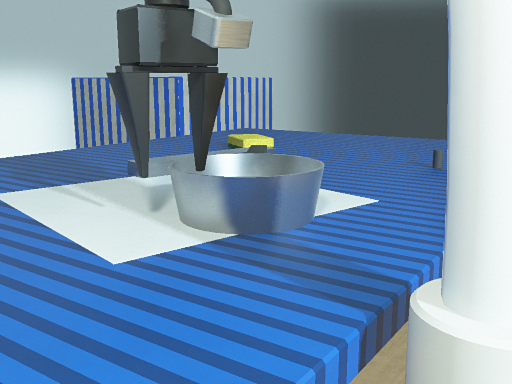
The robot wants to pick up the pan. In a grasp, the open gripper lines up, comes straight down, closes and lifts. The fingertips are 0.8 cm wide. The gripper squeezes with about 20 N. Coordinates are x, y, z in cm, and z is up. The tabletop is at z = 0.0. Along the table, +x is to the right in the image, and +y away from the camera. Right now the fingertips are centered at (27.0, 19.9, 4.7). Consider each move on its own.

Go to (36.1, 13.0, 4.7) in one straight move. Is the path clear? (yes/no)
no

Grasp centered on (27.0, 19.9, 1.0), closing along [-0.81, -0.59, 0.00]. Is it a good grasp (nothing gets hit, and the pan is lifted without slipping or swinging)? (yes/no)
no
